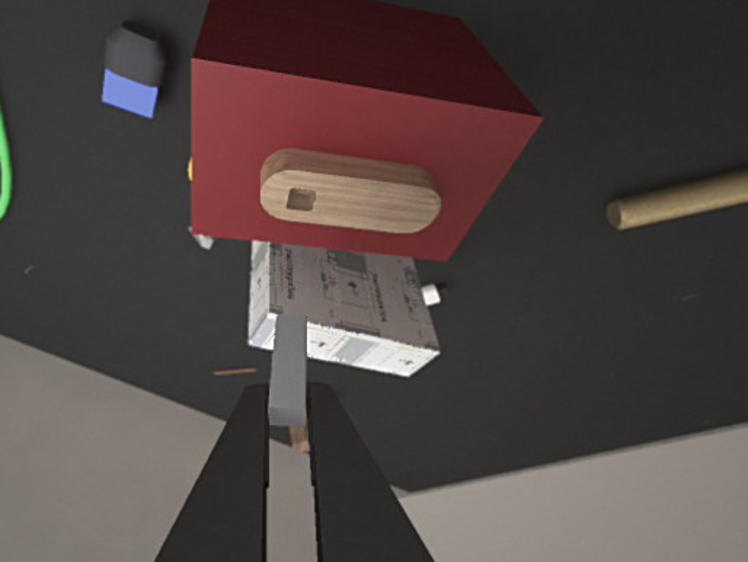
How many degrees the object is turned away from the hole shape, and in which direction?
11° counterclockwise
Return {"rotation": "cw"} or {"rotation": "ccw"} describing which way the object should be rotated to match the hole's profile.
{"rotation": "cw"}
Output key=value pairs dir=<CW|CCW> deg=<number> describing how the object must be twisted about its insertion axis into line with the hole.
dir=CW deg=11
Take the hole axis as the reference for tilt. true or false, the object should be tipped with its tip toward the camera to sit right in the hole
true
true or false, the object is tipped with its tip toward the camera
false
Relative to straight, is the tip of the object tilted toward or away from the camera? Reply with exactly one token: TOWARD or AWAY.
AWAY
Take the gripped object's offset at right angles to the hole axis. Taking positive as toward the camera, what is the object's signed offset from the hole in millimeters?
-5.1 mm
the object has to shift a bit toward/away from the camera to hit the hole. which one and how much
toward, 5.1 mm
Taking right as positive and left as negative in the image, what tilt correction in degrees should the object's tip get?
-4°
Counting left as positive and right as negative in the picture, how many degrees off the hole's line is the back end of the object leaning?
4°
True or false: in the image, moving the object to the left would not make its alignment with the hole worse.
False
